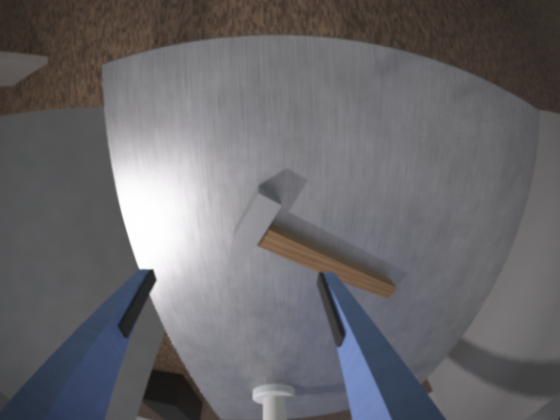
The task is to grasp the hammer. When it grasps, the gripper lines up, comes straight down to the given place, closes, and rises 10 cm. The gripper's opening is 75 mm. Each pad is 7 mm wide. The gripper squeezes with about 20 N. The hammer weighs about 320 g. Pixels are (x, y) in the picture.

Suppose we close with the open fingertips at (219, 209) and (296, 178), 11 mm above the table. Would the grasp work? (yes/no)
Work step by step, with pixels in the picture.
Way in: clear.
The fingers overlap it by 12 mm from their tips.
They only catch its edge, so the first finger pushes it aside.
Answer: no
